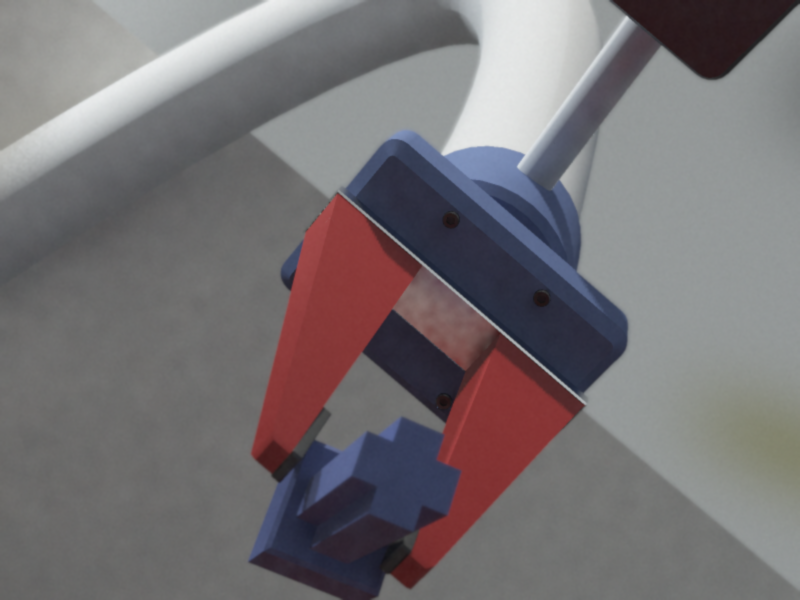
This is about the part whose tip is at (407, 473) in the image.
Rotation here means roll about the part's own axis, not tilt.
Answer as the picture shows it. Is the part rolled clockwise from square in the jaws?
No
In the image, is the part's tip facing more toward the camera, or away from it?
Toward
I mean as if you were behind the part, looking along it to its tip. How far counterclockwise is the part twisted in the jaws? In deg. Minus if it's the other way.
-18
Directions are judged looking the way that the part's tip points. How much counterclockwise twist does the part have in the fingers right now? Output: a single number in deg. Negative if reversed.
-18
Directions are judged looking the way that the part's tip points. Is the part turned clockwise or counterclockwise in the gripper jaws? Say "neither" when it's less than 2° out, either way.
Clockwise
